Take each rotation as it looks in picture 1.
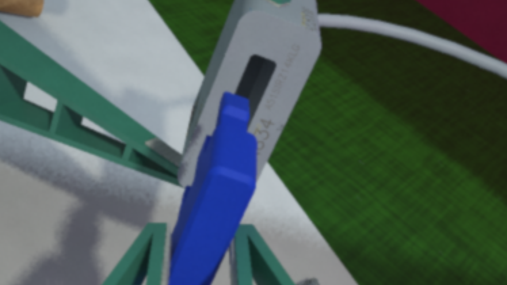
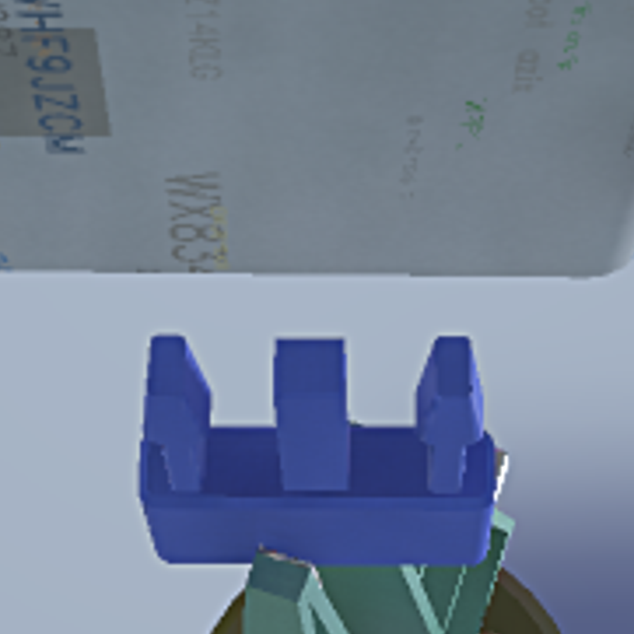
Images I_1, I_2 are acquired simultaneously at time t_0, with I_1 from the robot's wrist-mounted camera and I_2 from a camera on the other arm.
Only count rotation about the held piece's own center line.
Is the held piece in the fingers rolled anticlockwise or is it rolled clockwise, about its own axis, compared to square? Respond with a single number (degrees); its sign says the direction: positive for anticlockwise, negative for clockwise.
-19
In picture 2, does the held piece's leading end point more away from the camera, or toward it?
Toward
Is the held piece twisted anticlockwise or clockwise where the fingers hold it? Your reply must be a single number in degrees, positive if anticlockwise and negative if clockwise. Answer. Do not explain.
-19
